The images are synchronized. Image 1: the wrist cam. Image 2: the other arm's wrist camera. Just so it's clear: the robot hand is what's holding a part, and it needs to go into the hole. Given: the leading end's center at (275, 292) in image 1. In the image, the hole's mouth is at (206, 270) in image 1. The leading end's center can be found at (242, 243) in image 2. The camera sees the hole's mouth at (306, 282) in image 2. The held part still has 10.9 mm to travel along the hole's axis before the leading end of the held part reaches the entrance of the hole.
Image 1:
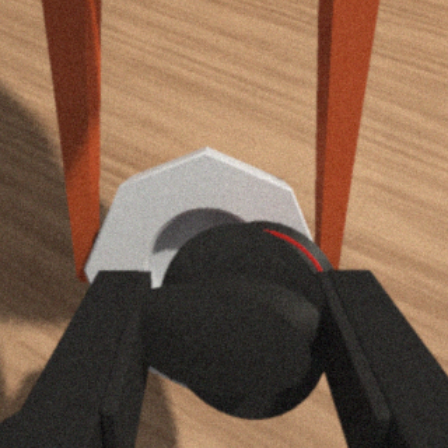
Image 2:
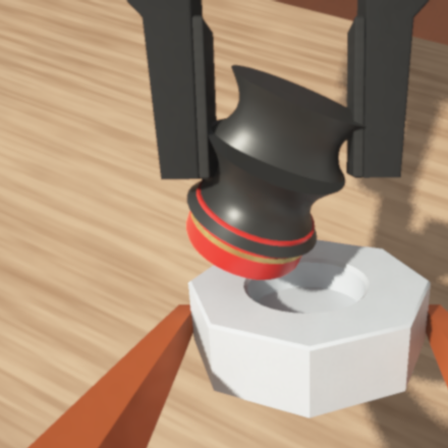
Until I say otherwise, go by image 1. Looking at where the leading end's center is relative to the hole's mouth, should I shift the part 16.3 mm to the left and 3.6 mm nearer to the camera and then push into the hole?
No. Tilt the part's back end 21° to the right and 14° further from the camera, pivoting on its leading end. Then make that move, and slide it straight in.
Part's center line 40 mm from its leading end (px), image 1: (210, 334)
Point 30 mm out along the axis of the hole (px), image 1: (204, 320)
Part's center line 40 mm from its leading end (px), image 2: (299, 103)
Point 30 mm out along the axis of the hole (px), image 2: (306, 172)
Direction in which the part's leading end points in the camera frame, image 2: [-0.38, 0.78, 0.49]
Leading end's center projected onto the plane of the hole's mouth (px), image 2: (244, 280)
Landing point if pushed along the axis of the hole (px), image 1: (269, 276)

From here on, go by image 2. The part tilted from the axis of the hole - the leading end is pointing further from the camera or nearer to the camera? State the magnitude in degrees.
Further, 12°

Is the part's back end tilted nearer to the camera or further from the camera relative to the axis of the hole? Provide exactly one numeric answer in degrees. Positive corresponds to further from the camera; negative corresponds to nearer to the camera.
-12
